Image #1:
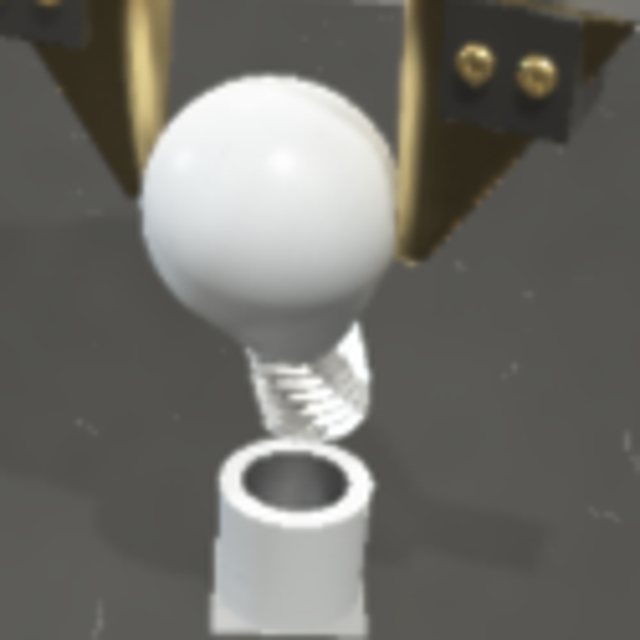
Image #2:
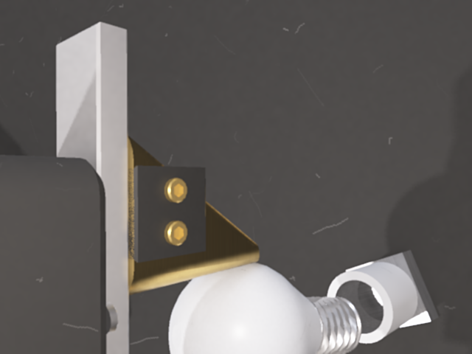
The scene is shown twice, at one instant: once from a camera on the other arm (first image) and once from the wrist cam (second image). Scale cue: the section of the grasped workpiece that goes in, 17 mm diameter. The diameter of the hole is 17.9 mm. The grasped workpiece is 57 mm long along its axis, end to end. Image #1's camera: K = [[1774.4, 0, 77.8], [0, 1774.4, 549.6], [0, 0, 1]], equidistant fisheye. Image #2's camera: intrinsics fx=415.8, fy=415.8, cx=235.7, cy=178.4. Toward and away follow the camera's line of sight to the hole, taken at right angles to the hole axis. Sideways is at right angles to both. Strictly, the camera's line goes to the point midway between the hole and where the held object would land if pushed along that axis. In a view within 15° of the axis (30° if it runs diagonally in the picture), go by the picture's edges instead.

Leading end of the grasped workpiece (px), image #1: (316, 409)
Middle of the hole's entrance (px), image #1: (295, 481)
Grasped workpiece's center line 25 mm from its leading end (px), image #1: (288, 282)
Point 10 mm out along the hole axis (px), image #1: (299, 428)
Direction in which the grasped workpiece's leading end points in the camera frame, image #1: [0.25, 0.68, 0.69]
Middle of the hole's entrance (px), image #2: (358, 306)
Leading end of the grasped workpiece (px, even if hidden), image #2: (341, 324)
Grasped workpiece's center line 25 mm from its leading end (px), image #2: (279, 328)
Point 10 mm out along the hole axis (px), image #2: (343, 313)
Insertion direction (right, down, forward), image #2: [0.69, 0.00, 0.73]
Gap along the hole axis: 13.4 mm
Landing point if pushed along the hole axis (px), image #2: (361, 314)
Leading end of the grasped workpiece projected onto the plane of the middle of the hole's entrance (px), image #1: (311, 480)
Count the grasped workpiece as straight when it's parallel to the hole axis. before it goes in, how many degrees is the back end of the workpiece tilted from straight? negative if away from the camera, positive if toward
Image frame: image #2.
-6.7°
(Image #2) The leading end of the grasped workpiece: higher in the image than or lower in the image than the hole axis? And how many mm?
2.6 mm lower
